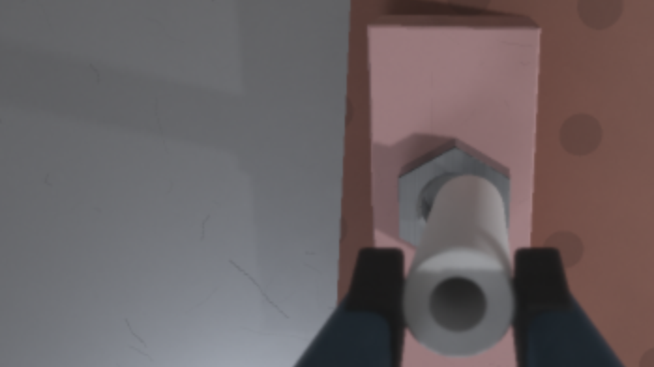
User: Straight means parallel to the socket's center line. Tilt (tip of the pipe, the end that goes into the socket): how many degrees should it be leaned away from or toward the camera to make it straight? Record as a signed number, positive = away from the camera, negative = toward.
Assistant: -8°

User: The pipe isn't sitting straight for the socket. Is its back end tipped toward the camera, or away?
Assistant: Toward

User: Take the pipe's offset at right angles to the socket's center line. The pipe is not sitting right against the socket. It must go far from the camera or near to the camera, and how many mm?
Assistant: Far from the camera, by 4.0 mm.

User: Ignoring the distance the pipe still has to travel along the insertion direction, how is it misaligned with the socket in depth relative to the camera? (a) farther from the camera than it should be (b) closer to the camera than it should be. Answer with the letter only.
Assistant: b

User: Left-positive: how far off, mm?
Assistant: -4.0 mm

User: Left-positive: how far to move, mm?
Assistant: 4.0 mm
